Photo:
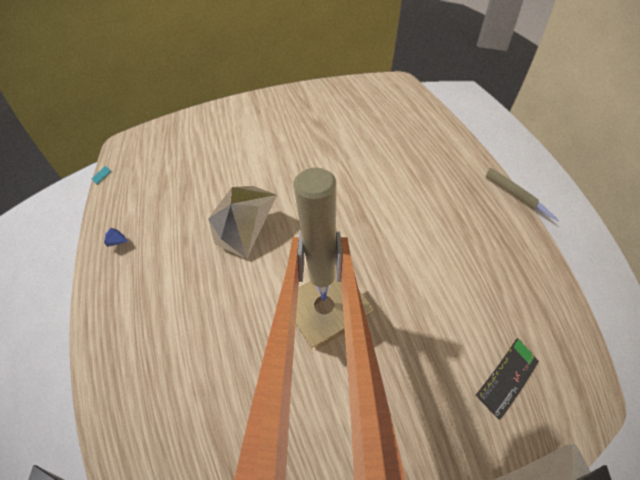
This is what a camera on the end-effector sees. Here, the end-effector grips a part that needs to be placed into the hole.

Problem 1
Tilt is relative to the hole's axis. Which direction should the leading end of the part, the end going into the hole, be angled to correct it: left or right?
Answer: left
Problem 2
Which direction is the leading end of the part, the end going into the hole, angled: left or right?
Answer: right
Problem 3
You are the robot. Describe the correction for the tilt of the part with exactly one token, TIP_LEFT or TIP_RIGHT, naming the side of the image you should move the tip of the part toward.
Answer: TIP_LEFT
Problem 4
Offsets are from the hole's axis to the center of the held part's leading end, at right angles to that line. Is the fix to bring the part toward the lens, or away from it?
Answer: Toward the lens, 1.7 mm.
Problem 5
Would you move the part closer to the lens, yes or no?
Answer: Yes
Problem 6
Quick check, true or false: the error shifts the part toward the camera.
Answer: False
